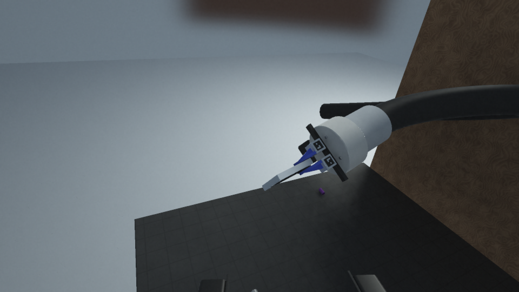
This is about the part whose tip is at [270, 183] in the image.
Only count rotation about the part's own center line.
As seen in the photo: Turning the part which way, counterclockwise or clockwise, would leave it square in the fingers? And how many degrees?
counterclockwise, 0.1 degrees
